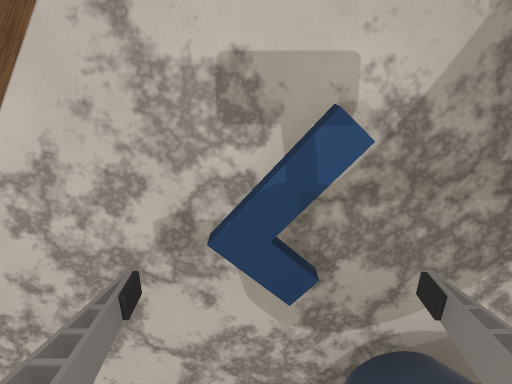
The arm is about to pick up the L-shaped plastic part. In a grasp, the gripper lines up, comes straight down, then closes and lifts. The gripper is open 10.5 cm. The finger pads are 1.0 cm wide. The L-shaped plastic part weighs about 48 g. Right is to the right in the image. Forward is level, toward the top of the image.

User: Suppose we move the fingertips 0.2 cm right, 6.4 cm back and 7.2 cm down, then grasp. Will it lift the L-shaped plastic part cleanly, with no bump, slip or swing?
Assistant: No.
